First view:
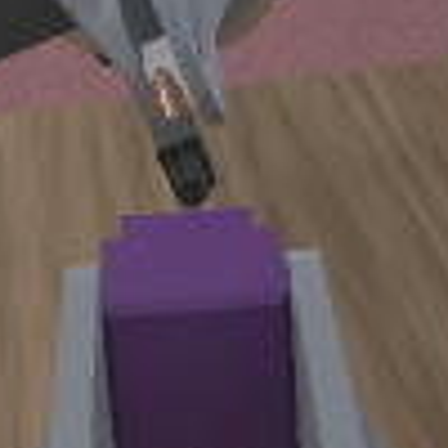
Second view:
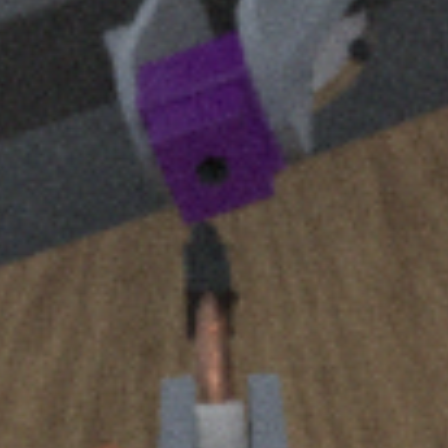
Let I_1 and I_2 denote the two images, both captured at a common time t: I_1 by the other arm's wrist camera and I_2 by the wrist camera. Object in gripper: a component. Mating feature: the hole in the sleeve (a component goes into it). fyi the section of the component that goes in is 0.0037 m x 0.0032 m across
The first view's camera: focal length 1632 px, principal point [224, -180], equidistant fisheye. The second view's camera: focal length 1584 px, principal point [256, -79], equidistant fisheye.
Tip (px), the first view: [192, 193]
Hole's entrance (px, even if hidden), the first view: [190, 271]
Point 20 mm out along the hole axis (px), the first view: [182, 196]
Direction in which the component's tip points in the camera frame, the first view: [0.09, 0.11, -0.99]
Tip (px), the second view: [203, 234]
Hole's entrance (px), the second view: [212, 170]
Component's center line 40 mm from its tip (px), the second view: [221, 440]
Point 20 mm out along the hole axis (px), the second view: [215, 248]
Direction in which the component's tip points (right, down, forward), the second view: [-0.07, -0.26, 0.96]
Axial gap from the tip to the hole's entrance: 18 mm
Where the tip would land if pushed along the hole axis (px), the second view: [202, 166]
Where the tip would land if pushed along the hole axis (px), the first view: [200, 260]
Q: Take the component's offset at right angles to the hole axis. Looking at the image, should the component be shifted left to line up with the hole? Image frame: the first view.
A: Yes
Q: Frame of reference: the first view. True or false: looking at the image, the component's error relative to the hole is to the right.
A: True
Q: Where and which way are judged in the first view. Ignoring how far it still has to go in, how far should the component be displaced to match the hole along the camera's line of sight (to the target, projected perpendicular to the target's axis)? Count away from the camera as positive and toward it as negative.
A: +1 mm
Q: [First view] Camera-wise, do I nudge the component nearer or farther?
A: farther
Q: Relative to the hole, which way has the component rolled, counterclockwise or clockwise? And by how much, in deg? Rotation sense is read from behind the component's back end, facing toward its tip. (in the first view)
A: Unclear from this view: somewhere between 42.0 degrees clockwise and 14.0 degrees clockwise. I'd look again from closer, or from another side.
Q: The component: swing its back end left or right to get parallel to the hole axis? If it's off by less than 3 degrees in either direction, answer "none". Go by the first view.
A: none
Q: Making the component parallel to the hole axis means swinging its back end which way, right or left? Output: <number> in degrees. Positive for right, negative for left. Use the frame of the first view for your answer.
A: 1.8
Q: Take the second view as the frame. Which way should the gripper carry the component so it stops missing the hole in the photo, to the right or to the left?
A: It should carry it to the right.
